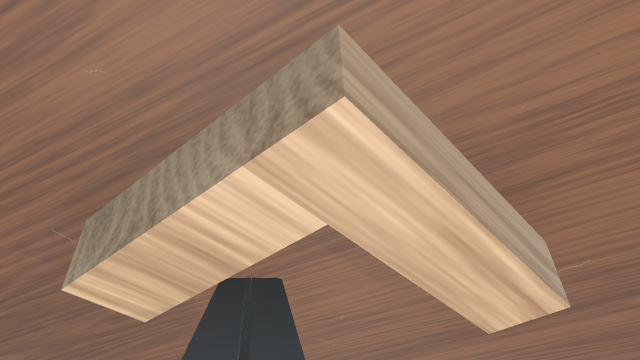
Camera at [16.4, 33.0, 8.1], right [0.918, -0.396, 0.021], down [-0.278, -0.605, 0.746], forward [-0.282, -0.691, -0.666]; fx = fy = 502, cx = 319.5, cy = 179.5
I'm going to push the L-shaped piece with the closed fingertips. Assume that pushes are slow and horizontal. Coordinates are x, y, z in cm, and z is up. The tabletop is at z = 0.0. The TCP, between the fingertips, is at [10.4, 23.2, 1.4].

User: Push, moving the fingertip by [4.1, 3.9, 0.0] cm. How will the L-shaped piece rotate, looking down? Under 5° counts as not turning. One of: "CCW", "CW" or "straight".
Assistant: CW

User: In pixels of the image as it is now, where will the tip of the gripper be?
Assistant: [346, 130]

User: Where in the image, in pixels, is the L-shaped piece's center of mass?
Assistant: [333, 216]

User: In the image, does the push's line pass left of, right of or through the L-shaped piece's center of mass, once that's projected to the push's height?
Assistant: Left of it

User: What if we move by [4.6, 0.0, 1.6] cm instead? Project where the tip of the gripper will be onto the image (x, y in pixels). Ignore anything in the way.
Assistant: [440, 299]

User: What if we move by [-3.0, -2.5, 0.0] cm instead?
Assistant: [206, 340]

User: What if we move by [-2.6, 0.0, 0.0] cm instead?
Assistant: [166, 303]
